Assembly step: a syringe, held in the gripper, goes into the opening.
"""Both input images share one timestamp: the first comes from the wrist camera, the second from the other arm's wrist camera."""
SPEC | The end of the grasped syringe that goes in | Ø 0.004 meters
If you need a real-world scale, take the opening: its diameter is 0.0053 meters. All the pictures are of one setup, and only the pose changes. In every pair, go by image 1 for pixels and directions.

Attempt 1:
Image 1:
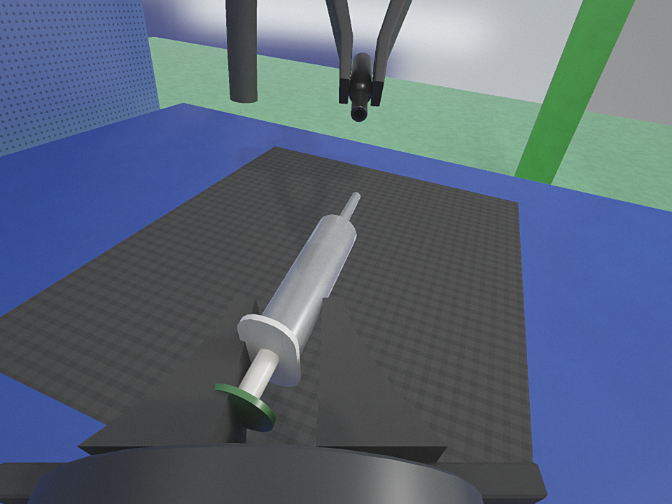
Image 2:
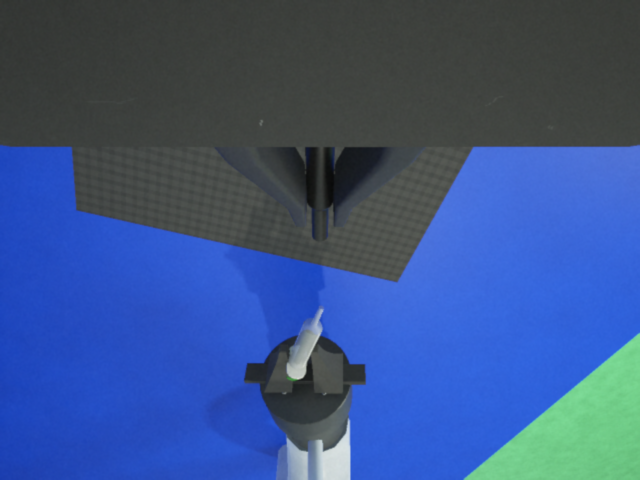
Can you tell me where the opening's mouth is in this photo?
(358,114)
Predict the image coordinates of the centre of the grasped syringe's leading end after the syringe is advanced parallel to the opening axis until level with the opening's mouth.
(360,115)

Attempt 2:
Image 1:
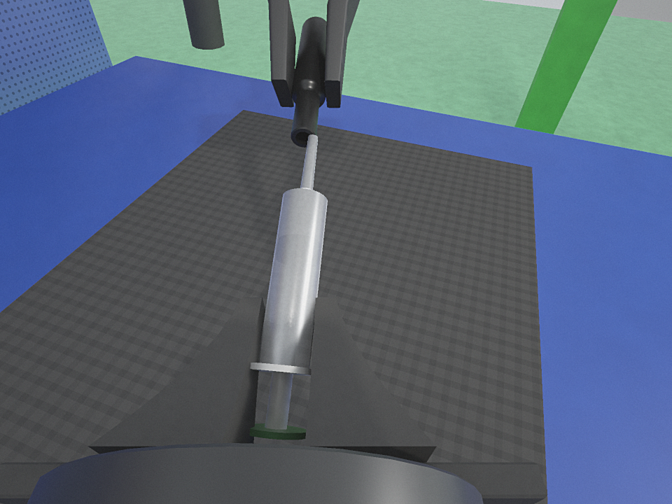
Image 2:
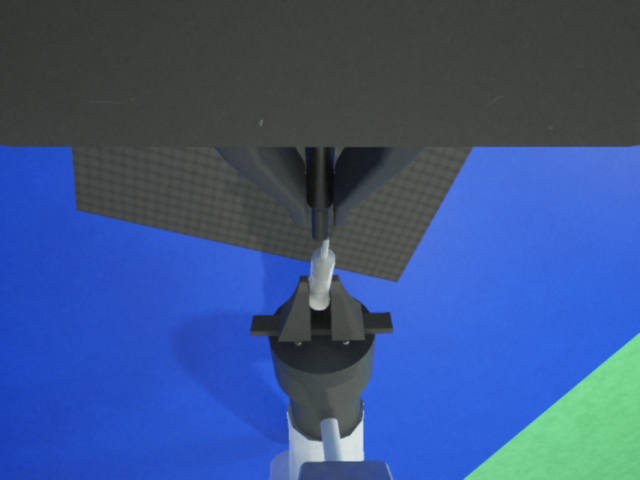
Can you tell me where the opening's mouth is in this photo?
(303,138)
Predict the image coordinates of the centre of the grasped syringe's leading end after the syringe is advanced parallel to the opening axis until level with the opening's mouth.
(313,136)

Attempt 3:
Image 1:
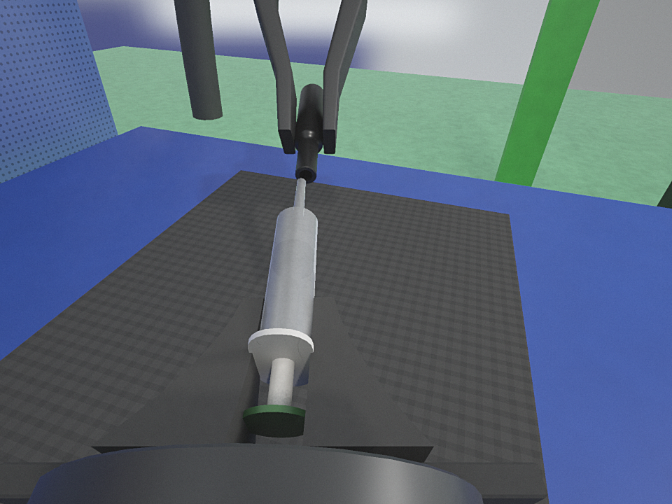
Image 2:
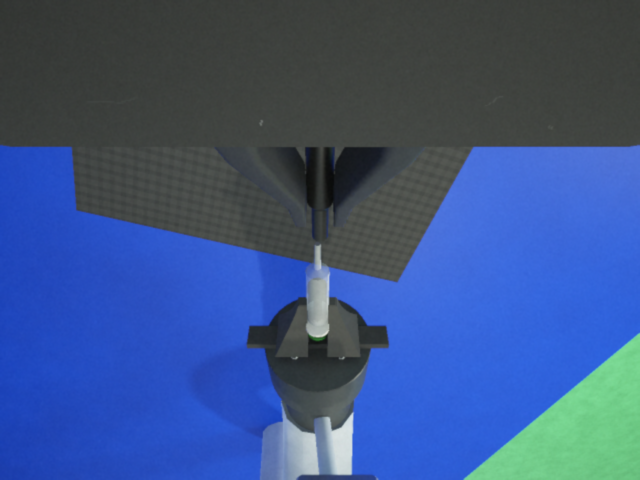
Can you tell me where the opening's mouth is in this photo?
(305,175)
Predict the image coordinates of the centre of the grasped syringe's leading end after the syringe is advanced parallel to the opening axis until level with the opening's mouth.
(302,173)

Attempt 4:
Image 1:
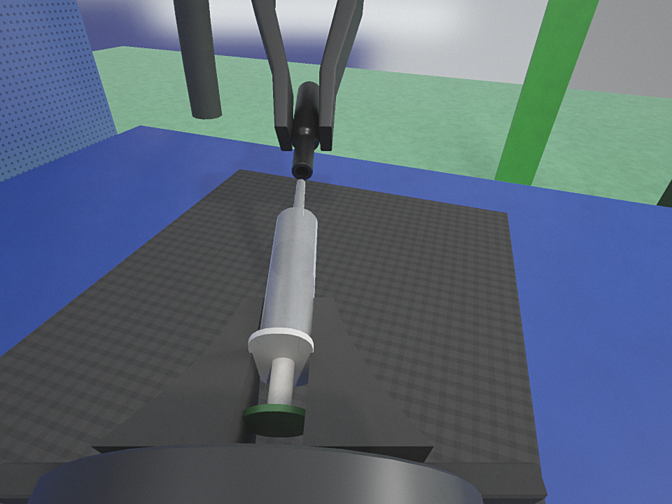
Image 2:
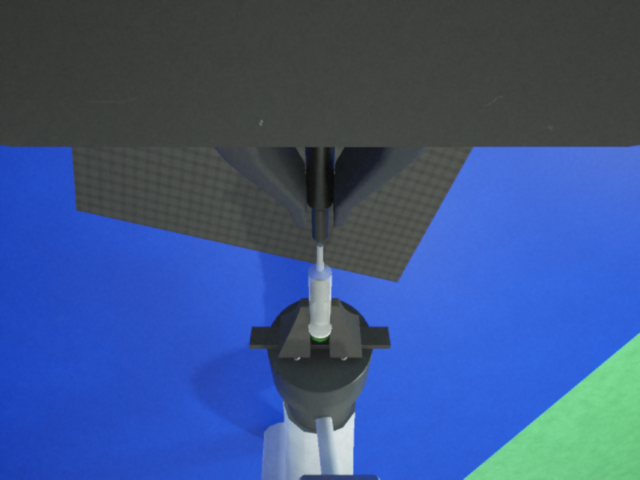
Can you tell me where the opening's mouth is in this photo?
(302,172)
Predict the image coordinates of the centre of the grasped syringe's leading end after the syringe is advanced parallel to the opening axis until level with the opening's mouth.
(302,172)

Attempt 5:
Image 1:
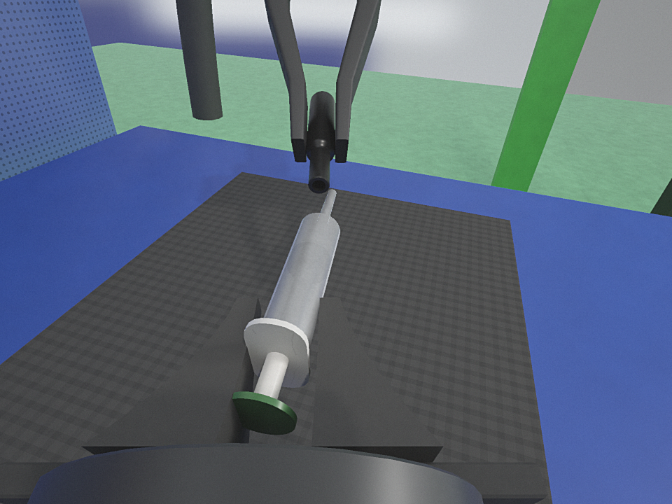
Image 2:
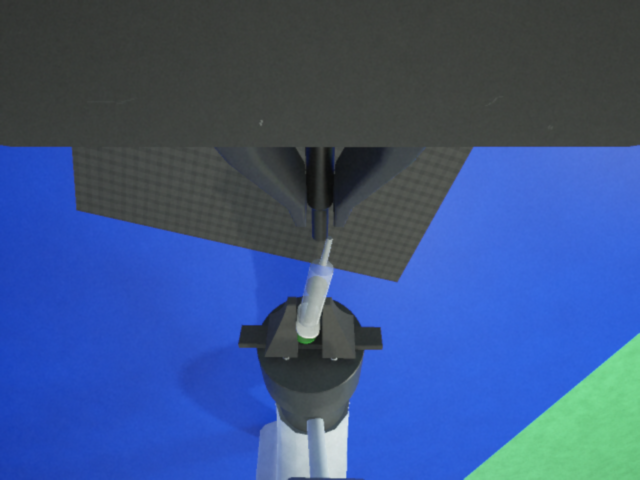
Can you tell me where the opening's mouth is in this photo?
(318,185)
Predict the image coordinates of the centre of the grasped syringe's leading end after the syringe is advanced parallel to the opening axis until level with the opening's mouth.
(332,188)

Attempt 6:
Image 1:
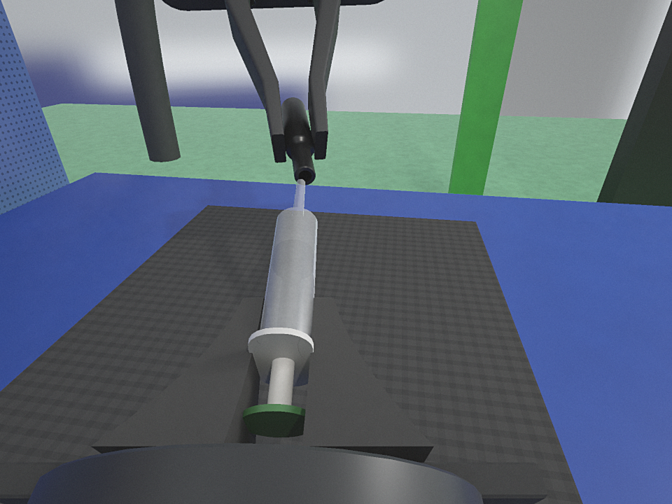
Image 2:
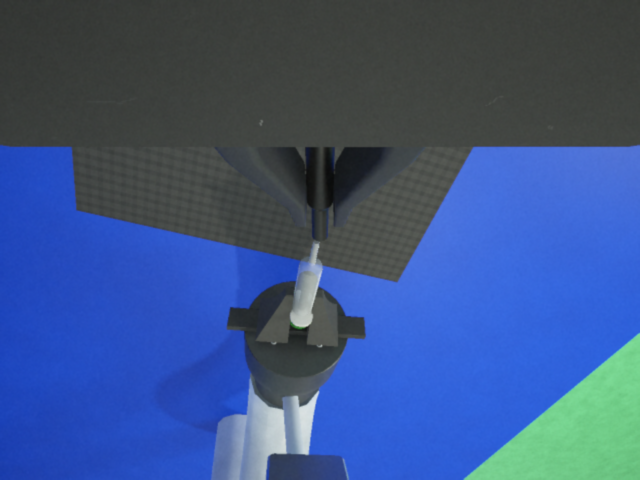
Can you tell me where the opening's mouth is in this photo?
(305,176)
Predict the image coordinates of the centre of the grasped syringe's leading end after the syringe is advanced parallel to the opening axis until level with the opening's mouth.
(300,176)
